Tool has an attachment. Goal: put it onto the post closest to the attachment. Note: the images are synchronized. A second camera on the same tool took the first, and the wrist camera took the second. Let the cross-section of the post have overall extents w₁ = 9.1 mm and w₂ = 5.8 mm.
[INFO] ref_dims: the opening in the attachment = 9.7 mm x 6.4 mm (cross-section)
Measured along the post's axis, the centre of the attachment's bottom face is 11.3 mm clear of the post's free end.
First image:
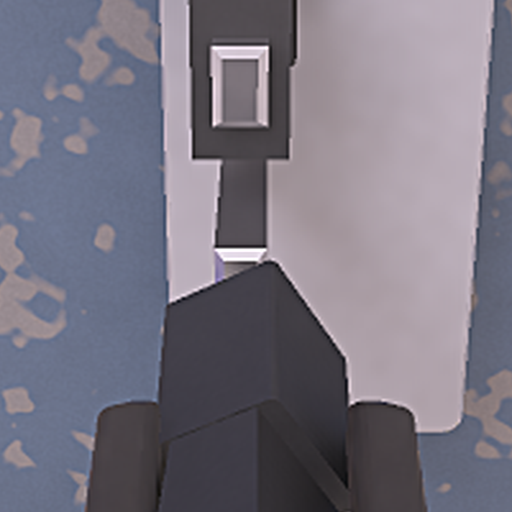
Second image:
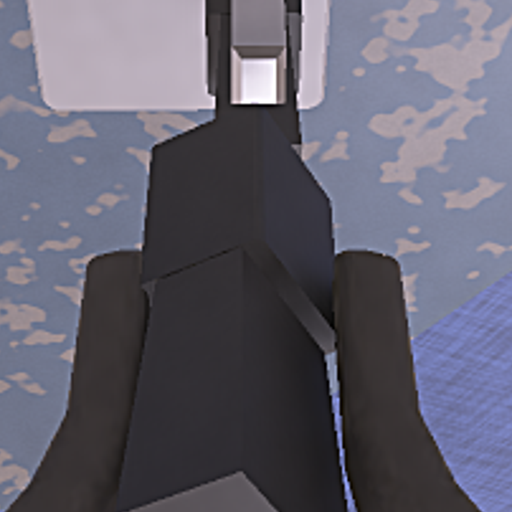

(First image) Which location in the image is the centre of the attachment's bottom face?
[256, 333]
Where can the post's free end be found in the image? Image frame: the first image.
[240, 289]
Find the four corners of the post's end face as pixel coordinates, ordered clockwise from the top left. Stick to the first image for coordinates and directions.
[223, 261], [257, 261], [257, 316], [224, 316]
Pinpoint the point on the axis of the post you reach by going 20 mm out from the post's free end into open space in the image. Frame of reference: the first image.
[236, 399]
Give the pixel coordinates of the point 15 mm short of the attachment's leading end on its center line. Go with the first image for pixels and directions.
[257, 445]
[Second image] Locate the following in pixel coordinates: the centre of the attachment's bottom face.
[242, 175]
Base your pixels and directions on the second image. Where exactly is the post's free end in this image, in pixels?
[258, 82]
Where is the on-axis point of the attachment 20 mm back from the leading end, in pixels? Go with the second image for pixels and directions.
[242, 328]
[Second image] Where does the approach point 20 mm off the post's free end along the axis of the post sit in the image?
[262, 236]
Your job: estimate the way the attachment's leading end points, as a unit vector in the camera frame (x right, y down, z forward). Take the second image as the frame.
[0.00, -0.54, 0.84]
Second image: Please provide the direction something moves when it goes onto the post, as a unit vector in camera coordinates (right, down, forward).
[-0.01, -0.67, 0.75]
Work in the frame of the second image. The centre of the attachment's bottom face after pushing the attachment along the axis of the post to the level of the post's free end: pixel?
[241, 92]
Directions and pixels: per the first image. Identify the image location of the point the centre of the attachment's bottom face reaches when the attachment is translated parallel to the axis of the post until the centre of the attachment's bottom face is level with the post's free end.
[257, 276]
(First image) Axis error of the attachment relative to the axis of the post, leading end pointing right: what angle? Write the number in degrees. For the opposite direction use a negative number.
-1
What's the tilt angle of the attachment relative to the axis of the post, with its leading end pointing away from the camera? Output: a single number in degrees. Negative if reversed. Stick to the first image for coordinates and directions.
-9
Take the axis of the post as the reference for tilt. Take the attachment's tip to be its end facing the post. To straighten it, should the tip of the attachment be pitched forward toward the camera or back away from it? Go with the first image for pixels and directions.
The tip should be pitched back away from the camera.
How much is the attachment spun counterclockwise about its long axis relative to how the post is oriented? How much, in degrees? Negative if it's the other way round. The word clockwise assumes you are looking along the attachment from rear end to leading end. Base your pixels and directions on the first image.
29
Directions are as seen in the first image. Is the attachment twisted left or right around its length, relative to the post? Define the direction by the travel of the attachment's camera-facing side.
left
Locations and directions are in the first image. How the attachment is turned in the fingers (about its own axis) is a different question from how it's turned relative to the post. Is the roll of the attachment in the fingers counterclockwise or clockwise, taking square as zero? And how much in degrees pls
counterclockwise, 29°
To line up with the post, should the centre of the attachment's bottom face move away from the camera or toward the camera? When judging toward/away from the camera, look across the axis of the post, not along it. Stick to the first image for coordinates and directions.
away
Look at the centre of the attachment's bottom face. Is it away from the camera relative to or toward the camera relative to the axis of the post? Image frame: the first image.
toward
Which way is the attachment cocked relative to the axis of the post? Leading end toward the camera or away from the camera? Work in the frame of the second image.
away
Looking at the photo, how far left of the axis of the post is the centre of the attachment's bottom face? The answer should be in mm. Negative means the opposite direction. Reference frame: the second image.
1.9
